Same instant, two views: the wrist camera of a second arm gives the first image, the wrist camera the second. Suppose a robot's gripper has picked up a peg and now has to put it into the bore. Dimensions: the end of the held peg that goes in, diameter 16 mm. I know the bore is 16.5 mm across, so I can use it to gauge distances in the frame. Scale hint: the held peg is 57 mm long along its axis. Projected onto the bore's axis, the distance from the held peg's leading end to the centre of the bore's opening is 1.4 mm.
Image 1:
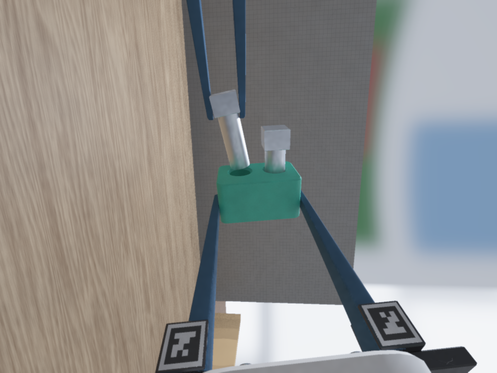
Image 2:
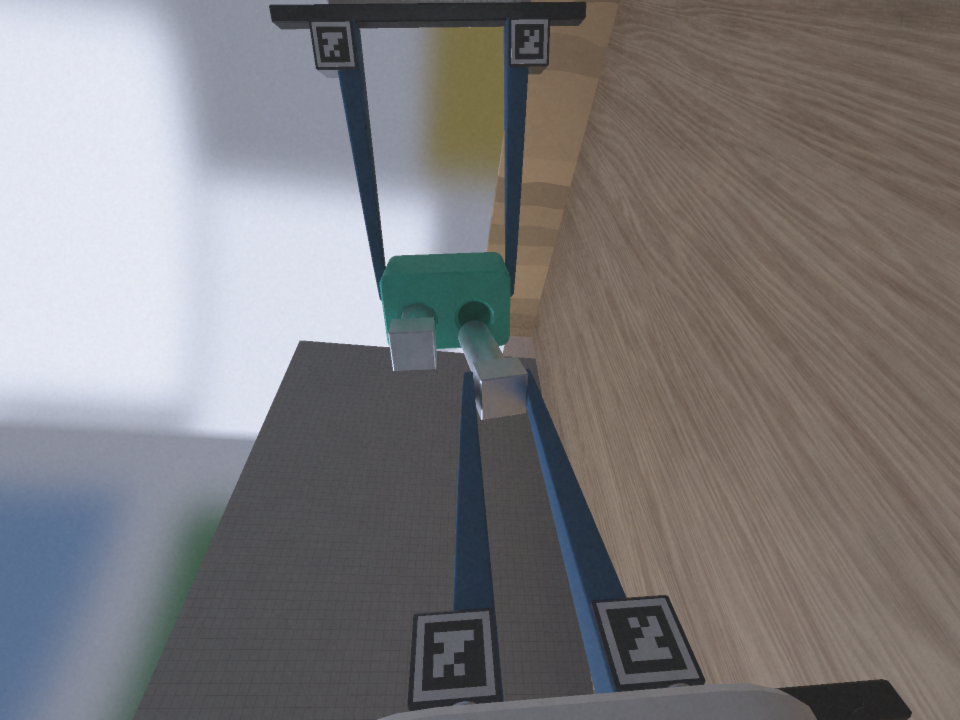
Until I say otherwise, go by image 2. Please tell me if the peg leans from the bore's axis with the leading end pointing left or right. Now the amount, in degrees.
9 deg left
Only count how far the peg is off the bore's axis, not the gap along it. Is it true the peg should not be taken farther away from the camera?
Yes
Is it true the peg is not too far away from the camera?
No
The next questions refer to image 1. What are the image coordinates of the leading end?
(240, 165)
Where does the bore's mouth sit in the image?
(240, 171)
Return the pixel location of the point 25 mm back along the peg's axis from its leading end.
(233, 136)
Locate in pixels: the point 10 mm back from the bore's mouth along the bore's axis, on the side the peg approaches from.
(239, 159)
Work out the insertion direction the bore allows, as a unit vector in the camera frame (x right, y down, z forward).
[0.05, 0.90, 0.43]
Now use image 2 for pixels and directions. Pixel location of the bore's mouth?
(474, 318)
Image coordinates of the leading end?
(473, 335)
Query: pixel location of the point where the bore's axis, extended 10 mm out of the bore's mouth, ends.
(475, 326)
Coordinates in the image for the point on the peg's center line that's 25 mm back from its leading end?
(485, 358)
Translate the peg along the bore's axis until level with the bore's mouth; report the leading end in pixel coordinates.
(473, 333)
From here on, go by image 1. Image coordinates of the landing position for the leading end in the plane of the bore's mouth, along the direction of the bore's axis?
(240, 167)
